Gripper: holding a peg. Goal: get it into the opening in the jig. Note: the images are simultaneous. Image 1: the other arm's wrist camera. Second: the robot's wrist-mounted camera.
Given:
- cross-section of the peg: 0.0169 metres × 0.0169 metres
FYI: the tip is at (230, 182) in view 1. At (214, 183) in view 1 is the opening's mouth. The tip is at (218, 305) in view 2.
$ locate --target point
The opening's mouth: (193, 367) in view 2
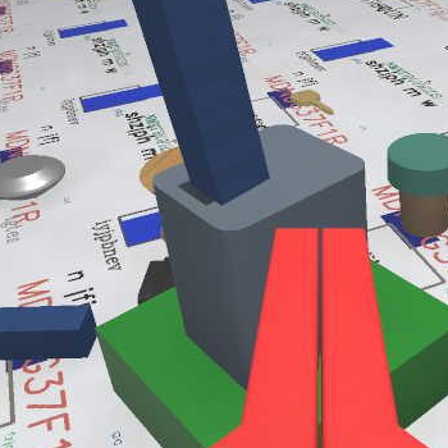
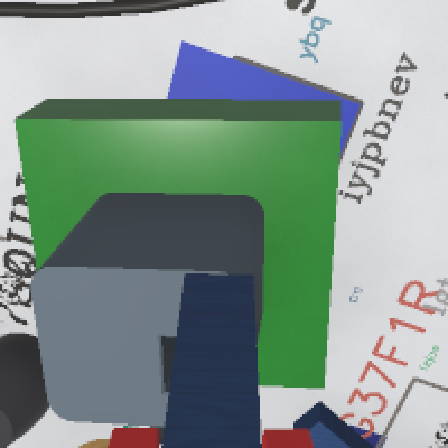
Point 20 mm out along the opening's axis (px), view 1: (205, 129)
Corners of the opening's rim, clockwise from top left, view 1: (176, 184), (221, 164), (252, 182), (206, 204)
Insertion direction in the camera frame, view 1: [0.07, 0.85, 0.53]
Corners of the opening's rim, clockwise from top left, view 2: (160, 337), (225, 340), (225, 396), (164, 393)
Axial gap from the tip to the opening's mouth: 15.4 mm
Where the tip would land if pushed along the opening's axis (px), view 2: (226, 280)
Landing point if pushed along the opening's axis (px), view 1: (237, 226)

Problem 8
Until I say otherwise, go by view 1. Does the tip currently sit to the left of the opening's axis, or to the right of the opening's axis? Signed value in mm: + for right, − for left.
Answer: 4.9

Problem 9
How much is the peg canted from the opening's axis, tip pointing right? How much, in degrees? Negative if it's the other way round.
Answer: 6

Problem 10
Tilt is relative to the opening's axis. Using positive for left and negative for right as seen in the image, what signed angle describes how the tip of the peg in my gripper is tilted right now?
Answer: -6°

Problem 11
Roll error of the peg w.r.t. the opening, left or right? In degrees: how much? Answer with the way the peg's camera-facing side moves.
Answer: 1 degree left

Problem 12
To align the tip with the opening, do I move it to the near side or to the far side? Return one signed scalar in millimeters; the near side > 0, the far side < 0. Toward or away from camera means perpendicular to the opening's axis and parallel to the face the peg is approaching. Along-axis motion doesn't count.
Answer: -28.2

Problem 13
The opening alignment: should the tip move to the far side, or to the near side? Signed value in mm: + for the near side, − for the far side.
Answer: -28.2
